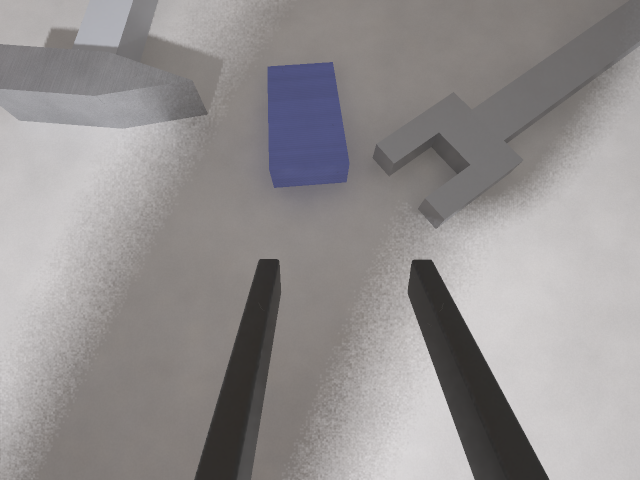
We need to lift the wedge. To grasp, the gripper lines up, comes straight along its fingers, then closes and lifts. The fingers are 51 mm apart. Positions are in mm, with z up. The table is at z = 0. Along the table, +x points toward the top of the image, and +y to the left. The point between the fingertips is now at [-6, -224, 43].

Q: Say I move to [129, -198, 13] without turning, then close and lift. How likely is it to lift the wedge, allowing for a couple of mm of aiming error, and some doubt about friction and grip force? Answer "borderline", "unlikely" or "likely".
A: unlikely

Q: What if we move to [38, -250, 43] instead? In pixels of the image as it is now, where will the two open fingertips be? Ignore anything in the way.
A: [344, 175] and [461, 175]

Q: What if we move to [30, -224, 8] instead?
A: [289, 220] and [387, 220]
